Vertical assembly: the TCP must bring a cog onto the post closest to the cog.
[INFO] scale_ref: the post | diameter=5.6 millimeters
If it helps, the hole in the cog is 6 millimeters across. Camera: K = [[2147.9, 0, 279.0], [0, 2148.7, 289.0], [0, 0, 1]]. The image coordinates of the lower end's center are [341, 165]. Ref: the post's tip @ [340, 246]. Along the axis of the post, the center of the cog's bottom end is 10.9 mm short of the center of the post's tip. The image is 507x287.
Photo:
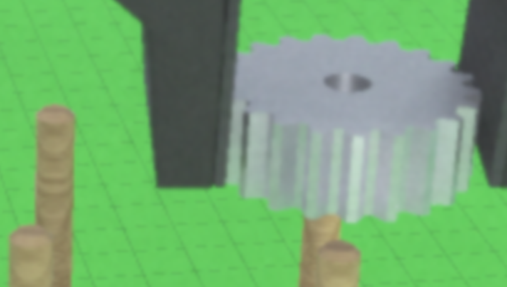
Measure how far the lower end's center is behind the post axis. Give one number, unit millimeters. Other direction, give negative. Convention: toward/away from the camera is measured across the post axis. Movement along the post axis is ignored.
1
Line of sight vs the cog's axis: 66 deg
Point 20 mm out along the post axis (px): [352, 99]
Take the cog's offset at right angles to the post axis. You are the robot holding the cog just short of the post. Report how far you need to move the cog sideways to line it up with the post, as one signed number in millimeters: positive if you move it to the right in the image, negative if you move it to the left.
+1 mm
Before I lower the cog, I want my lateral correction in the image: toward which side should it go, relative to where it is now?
The right.
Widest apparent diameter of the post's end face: 29 px
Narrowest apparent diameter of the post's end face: 13 px
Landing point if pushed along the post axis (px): [334, 243]
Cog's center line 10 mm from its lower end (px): [347, 90]
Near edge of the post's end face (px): [339, 252]
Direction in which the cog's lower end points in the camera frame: [-0.06, 0.88, 0.46]
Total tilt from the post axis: 0 deg
